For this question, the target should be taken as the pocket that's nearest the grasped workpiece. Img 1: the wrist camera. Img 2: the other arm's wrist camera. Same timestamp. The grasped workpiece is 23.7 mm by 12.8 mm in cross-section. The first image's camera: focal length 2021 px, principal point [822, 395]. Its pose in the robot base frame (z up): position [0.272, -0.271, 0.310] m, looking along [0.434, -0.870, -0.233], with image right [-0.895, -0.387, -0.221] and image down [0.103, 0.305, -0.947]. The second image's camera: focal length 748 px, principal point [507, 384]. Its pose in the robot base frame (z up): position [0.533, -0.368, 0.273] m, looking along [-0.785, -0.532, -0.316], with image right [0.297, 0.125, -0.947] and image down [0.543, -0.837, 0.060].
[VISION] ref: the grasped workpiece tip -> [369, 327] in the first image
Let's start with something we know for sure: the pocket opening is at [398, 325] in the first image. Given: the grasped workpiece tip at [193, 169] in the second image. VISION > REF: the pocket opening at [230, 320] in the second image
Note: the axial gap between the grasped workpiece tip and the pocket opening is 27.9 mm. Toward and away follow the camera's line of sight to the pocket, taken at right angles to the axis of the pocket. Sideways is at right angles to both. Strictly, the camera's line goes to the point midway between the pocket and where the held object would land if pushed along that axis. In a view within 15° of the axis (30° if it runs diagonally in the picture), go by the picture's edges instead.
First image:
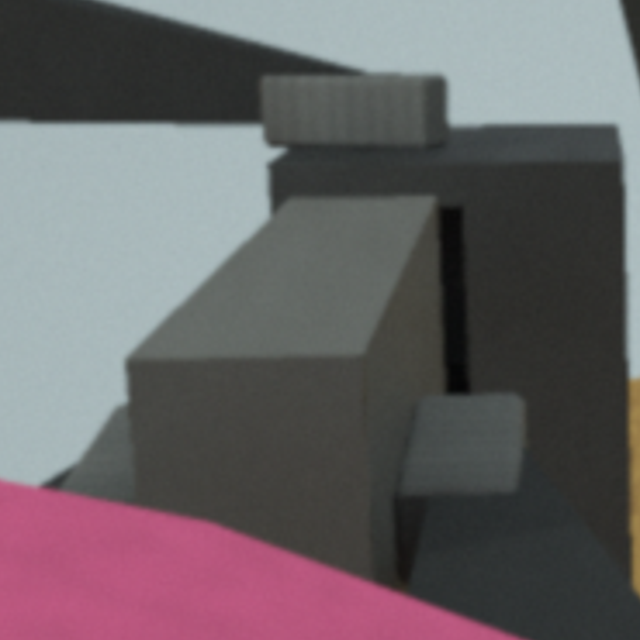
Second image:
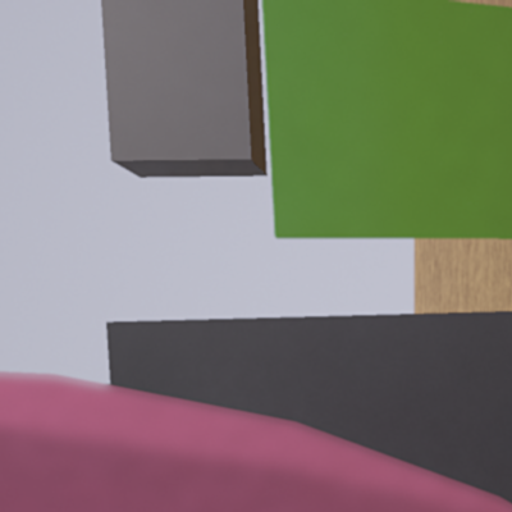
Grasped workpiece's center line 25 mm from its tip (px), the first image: [341, 386]
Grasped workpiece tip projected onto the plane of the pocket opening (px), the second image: [201, 321]
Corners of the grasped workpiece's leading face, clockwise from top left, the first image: [289, 198], [436, 196], [447, 451], [304, 455]

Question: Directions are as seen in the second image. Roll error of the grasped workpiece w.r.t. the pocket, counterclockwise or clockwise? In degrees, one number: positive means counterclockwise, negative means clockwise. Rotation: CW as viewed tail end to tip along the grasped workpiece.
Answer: 0

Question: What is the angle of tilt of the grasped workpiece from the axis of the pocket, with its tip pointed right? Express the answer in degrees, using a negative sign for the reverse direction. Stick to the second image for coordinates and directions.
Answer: 0

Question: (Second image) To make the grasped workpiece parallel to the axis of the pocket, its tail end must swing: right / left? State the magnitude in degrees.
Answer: 0 deg

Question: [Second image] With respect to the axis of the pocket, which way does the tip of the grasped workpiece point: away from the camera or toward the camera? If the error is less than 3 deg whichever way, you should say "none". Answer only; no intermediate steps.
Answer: none

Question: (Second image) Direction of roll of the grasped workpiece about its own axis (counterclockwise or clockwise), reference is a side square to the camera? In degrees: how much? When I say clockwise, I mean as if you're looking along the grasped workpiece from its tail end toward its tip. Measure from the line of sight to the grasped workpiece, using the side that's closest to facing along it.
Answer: 16 deg clockwise
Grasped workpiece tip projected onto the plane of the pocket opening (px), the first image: [396, 276]
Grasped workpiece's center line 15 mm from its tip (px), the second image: [188, 85]
